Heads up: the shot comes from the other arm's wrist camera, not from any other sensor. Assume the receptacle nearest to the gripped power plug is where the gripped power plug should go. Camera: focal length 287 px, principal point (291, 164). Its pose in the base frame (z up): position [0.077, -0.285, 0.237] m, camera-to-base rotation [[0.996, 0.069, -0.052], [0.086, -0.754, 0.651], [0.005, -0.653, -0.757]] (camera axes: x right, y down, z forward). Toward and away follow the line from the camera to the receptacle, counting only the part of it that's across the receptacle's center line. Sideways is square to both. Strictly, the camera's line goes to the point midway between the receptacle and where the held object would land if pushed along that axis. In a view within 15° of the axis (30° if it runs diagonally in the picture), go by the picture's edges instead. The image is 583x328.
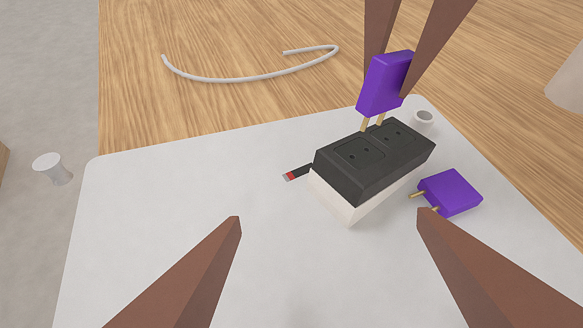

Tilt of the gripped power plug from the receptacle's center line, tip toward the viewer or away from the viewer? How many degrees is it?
0 degrees
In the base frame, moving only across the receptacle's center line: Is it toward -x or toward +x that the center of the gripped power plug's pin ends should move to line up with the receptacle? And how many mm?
0 mm
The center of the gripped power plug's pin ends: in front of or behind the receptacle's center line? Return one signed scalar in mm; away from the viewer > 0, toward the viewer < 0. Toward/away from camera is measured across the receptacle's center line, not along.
-2
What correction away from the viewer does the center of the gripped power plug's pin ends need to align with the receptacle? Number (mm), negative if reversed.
+2
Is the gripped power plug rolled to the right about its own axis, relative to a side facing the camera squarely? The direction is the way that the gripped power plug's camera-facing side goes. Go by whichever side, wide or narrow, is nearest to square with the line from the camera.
No
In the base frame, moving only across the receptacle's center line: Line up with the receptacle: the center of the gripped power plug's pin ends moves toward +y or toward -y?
+y
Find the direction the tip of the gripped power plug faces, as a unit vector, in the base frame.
[-0.13, -0.12, -0.98]
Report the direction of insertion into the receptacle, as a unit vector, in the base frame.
[-0.13, -0.12, -0.98]
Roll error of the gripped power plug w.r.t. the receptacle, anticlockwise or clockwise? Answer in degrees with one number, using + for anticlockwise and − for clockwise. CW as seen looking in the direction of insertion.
-3
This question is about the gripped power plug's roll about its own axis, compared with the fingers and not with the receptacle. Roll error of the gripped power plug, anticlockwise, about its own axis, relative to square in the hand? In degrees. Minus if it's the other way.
-23
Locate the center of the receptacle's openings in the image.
(359, 152)
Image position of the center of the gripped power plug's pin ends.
(370, 127)
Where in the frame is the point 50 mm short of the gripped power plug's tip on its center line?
(394, 66)
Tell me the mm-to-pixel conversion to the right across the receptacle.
1.2
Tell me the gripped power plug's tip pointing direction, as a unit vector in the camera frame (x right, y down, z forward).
[-0.14, 0.73, 0.67]
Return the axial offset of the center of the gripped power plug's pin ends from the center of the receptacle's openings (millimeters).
28 mm
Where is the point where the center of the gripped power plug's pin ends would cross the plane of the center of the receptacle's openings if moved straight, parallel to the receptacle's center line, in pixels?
(359, 154)
